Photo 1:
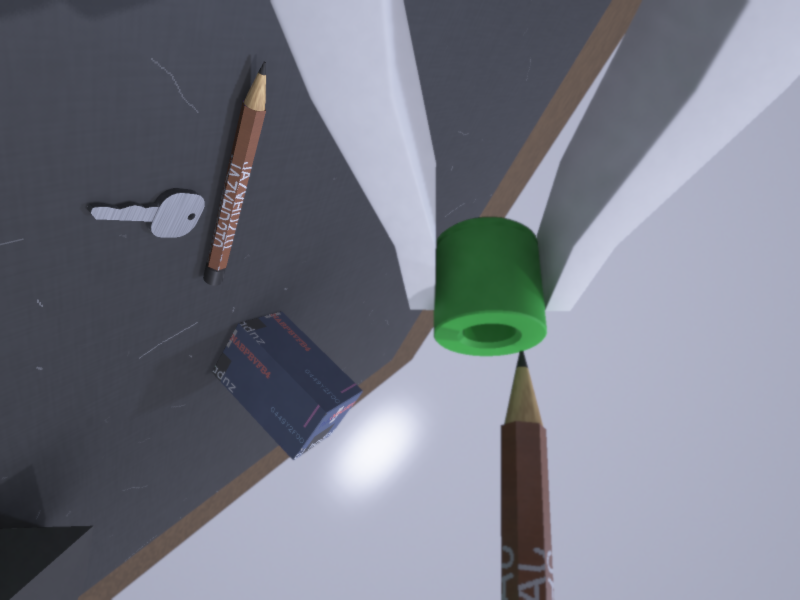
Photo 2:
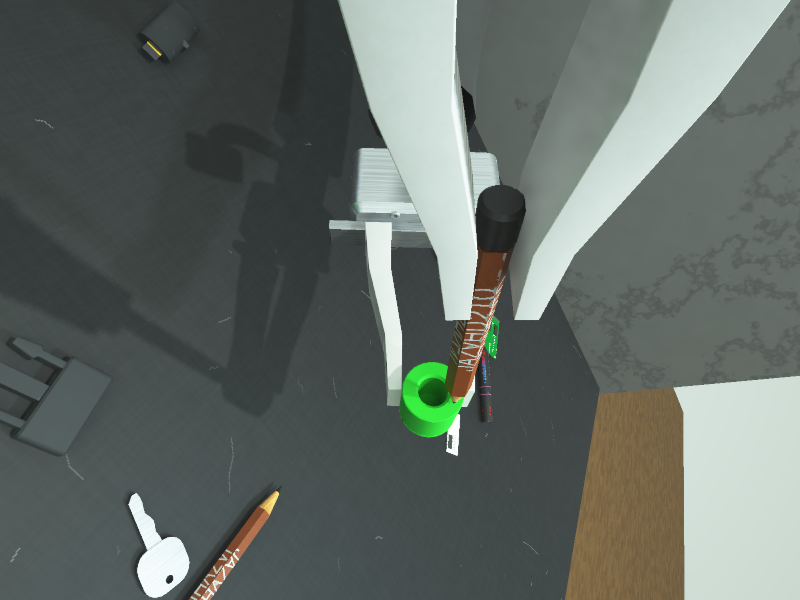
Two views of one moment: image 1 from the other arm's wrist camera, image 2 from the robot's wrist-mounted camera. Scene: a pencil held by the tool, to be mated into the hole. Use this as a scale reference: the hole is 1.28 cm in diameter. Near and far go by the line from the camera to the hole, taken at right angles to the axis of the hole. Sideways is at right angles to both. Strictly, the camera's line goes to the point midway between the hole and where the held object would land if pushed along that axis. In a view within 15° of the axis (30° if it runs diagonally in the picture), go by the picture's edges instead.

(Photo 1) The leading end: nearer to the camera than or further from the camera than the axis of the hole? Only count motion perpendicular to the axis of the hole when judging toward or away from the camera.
further
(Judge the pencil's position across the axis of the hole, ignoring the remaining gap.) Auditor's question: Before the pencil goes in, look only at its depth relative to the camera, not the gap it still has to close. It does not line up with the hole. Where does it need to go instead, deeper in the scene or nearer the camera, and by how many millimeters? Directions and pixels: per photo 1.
Nearer the camera, 6 mm
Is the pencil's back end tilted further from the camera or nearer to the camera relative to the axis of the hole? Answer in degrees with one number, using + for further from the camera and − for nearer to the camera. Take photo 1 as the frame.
-2
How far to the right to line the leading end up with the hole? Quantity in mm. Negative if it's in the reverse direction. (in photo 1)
-7
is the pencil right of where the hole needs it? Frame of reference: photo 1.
yes
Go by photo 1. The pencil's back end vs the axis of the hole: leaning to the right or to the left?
left
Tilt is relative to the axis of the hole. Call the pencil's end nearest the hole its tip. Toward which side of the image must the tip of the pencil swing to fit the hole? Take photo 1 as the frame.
Left
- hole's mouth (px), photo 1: x=489, y=336
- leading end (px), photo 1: x=521, y=351
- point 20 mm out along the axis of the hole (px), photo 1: x=493, y=420
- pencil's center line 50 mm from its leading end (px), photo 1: x=527, y=586
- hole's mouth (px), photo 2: x=433, y=390
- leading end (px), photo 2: x=453, y=402
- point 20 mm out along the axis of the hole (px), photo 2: x=438, y=373
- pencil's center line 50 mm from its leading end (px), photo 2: x=466, y=350
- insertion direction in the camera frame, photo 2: [-0.05, 0.49, 0.87]
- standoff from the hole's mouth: 1 mm
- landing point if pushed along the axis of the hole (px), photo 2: x=453, y=403
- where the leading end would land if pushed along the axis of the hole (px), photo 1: x=521, y=345
